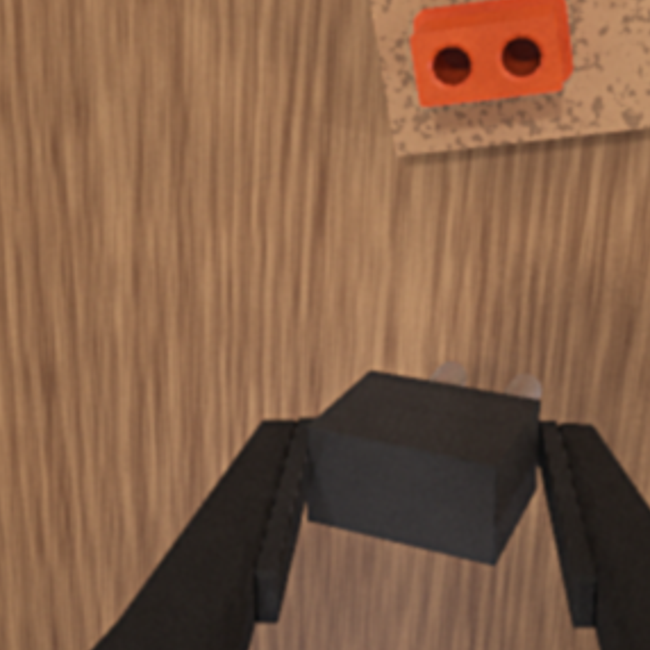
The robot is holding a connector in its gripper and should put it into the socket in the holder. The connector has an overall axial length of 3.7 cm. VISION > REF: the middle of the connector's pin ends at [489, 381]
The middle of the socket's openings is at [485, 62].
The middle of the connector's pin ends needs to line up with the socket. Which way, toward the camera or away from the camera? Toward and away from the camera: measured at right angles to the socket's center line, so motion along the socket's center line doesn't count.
Toward
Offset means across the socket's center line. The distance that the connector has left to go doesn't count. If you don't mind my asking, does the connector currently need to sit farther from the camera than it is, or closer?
closer
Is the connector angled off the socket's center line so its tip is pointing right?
Yes
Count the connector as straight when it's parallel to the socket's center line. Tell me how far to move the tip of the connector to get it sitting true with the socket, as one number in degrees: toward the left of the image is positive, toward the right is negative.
14°
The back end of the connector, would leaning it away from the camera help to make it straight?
Yes
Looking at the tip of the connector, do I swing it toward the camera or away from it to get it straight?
Toward
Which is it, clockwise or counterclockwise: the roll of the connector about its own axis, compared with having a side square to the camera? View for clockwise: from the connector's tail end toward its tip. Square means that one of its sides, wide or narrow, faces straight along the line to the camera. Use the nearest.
Counterclockwise
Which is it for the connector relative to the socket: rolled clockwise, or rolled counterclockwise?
Clockwise
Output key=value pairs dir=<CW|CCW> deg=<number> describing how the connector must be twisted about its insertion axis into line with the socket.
dir=CCW deg=8
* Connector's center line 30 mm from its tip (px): [417, 470]
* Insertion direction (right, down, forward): [0.13, -0.26, 0.96]
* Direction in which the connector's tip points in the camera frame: [0.36, -0.16, 0.92]
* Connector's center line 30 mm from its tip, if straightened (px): [472, 496]
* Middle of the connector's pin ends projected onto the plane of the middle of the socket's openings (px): [499, 308]
